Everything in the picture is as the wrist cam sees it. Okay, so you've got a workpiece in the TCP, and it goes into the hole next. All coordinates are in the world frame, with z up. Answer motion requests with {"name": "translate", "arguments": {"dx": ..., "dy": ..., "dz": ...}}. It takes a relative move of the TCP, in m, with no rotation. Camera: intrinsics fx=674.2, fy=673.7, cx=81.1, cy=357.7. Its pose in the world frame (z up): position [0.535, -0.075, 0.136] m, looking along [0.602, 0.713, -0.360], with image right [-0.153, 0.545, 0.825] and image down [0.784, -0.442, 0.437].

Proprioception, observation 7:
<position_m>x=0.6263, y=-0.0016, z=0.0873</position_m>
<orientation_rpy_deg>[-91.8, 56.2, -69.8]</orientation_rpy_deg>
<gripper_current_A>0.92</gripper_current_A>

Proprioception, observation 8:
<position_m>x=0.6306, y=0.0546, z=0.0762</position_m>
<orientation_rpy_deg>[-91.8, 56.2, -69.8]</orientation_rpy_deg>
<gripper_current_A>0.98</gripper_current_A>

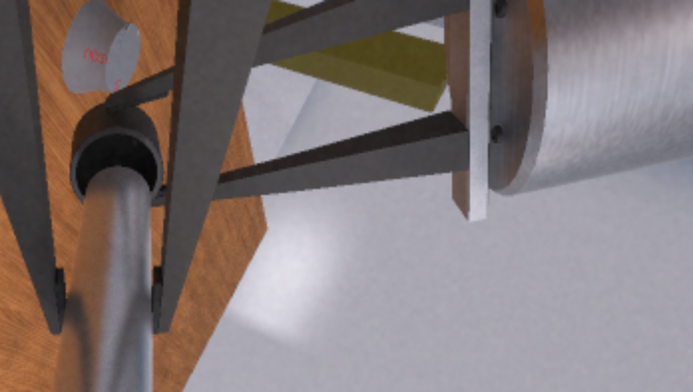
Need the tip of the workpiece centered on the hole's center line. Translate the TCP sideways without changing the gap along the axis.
{"name": "translate", "arguments": {"dx": -0.0057, "dy": -0.0007, "dz": -0.0011}}
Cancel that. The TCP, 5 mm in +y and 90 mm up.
{"name": "translate", "arguments": {"dx": 0.0000, "dy": 0.0050, "dz": 0.0900}}
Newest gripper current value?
0.98 A
